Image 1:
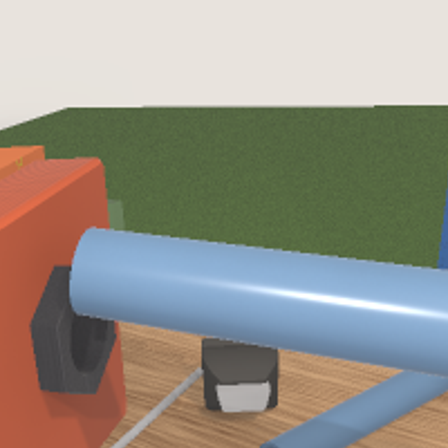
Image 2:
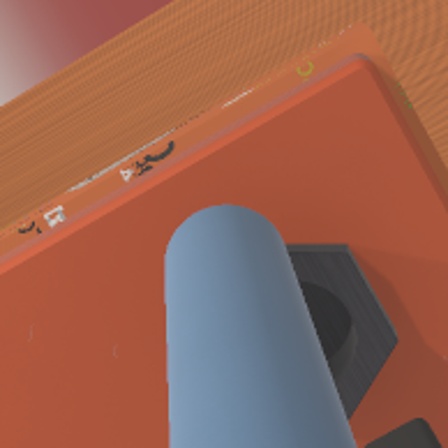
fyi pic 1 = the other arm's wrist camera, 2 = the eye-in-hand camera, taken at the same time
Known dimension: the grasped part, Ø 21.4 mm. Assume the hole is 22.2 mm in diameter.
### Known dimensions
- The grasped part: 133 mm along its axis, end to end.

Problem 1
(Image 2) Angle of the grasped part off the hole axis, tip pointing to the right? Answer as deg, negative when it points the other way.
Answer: -7

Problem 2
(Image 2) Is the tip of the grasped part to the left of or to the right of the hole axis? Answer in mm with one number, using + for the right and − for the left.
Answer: -12

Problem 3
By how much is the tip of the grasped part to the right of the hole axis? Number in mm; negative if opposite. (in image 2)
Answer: -12

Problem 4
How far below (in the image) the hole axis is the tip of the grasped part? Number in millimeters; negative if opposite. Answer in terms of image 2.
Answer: -15

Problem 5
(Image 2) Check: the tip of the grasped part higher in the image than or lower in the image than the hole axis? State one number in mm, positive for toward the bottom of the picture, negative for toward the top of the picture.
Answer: -15

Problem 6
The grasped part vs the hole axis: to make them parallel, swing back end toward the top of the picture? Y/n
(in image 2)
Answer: yes

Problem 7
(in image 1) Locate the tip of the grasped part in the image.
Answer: [86, 271]

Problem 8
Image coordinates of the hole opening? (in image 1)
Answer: [89, 333]

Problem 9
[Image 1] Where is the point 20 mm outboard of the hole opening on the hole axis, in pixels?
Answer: [162, 339]

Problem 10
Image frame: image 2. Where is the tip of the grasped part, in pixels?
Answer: [226, 264]

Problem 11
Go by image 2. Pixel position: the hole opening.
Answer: [294, 341]

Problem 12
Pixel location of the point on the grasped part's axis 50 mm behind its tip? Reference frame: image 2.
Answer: [247, 374]

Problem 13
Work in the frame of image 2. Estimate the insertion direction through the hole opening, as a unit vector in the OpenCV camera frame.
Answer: [0.00, -0.24, 0.97]

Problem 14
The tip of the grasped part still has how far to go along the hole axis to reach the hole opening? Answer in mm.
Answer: 3 mm

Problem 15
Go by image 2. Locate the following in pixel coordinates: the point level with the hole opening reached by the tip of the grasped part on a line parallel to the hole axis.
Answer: [227, 260]

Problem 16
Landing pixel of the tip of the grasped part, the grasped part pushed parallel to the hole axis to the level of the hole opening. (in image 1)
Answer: [76, 271]
